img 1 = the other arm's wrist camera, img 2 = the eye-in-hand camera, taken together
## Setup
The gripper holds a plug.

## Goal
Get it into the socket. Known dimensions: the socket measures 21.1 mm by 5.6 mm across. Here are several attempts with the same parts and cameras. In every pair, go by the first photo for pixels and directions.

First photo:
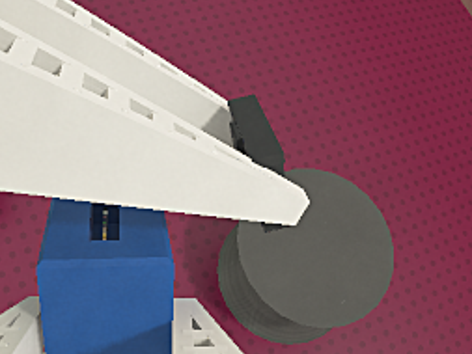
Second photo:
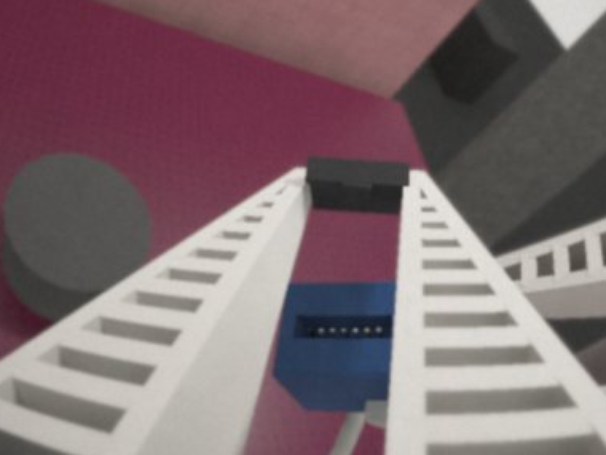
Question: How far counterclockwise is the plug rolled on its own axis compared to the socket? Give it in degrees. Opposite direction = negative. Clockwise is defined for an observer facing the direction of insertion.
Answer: 0
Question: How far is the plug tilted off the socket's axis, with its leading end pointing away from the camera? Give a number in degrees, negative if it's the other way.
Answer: 14
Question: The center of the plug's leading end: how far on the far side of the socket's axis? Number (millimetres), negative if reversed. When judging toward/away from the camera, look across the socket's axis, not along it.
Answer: 2.1
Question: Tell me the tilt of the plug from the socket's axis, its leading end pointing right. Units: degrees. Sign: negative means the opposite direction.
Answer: 12
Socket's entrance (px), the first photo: (104, 215)
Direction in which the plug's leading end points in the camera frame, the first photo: [0.21, 0.80, 0.57]
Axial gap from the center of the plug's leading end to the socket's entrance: 3.6 mm

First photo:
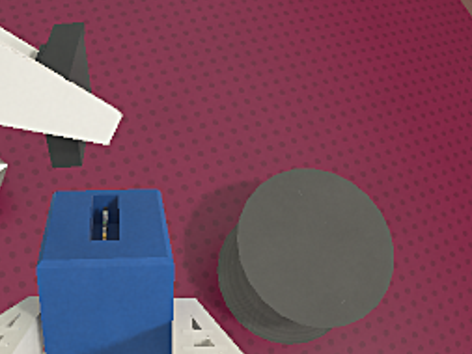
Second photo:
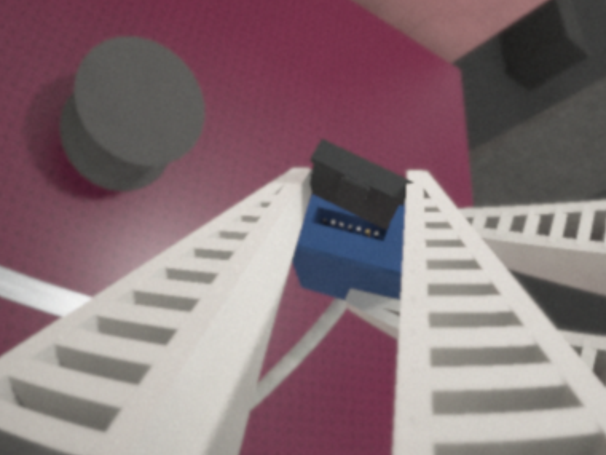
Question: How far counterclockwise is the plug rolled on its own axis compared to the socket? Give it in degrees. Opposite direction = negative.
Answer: -4
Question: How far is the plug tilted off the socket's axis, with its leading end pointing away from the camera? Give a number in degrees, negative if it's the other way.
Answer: 15
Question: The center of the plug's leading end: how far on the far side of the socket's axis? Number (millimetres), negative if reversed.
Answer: -3.4
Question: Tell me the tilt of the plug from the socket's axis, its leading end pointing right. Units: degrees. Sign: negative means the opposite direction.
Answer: 6
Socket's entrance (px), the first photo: (104, 215)
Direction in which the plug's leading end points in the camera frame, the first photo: [0.05, 0.79, 0.61]
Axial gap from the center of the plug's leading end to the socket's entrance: 17.6 mm
